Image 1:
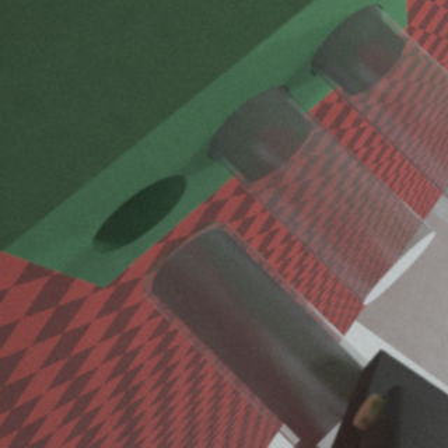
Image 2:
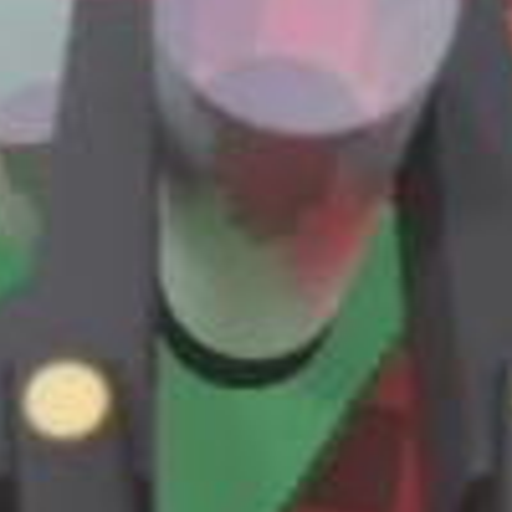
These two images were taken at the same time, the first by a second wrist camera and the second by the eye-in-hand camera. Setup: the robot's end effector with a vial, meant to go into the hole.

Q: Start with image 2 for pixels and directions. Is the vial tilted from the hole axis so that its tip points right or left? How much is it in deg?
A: 0.0°
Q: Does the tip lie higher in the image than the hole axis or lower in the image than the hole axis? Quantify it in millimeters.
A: 0.8 mm higher
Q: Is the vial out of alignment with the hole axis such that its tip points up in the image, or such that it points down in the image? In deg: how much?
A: 0.3° down
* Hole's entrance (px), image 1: (141, 214)
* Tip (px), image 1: (183, 255)
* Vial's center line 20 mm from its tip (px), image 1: (259, 330)
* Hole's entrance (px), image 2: (244, 300)
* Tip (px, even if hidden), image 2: (252, 270)
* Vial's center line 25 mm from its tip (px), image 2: (265, 204)
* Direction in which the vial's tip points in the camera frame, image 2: [0.00, 0.30, 0.96]
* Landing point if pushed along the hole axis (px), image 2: (248, 292)
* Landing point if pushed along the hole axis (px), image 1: (143, 214)
